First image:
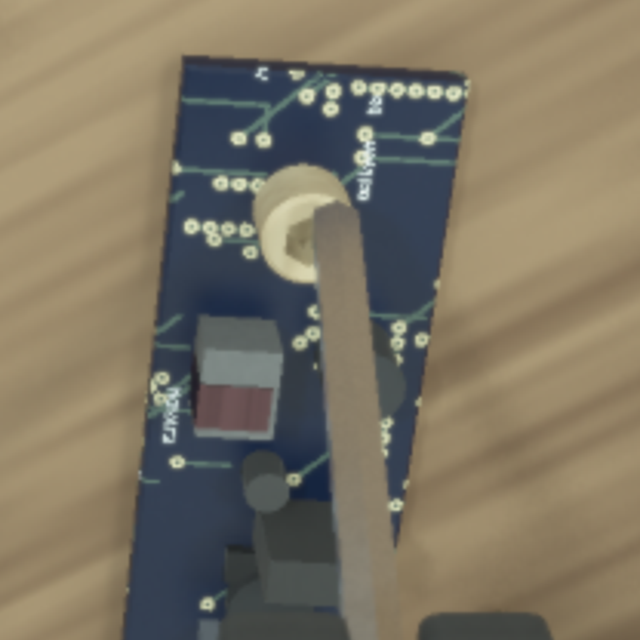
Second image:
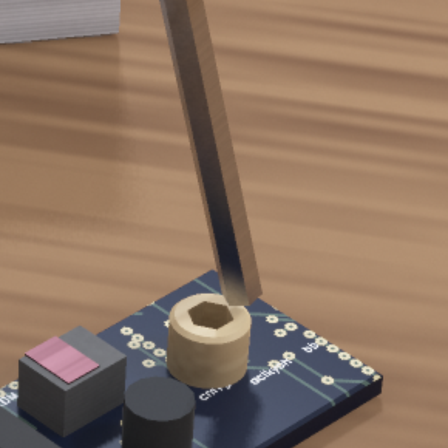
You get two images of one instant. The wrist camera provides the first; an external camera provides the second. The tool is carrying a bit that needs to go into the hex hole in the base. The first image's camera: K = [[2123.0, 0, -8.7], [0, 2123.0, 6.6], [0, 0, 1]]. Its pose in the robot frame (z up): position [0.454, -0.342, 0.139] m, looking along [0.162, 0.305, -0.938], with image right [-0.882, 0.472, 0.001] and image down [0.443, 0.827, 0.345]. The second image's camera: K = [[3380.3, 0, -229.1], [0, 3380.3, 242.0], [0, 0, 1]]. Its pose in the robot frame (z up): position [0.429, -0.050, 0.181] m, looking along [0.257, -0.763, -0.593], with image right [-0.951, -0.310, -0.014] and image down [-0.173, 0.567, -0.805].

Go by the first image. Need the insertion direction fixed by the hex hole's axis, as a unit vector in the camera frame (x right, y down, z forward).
[0.00, -0.35, 0.94]

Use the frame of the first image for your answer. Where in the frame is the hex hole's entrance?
[311, 241]

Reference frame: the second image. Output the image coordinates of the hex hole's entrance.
[210, 315]

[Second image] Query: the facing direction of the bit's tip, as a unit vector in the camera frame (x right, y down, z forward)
[0.24, 0.71, 0.66]

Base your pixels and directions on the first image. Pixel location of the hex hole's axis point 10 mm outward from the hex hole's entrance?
[333, 311]

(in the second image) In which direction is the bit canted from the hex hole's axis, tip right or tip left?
Right

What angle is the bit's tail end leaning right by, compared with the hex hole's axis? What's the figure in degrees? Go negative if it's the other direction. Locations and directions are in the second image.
-11.8

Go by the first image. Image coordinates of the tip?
[334, 217]

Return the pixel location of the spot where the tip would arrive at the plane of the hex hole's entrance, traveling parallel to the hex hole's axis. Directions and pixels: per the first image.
[331, 208]

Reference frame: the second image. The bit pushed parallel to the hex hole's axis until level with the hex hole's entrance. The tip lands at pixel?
[241, 308]

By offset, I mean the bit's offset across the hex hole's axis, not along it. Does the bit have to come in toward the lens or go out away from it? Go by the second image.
in

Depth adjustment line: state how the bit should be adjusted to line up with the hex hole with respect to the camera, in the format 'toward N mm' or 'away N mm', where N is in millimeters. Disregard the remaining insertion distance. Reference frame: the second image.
toward 1 mm

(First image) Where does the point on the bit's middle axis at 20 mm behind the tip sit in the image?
[354, 431]

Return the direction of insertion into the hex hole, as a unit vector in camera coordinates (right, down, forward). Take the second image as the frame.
[0.01, 0.81, 0.59]

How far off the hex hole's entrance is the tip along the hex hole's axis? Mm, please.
1 mm

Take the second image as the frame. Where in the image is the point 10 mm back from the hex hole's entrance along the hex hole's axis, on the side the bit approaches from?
[218, 218]

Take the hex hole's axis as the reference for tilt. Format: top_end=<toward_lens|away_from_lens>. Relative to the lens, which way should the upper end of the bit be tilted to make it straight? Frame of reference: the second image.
top_end=away_from_lens

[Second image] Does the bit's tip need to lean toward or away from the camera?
It needs to lean toward the camera.

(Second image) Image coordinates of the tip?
[242, 294]

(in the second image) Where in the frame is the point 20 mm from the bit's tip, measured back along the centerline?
[205, 119]

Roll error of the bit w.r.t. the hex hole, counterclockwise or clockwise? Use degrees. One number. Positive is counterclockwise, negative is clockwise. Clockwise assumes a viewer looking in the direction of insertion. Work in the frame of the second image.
3.8

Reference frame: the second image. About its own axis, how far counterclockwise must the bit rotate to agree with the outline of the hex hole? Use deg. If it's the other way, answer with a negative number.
-3.8

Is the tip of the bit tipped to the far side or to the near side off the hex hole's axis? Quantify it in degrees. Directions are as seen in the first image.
11.6° to the near side

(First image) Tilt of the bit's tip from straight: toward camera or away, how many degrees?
Toward, 11.6°

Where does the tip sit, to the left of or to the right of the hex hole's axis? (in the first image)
Right
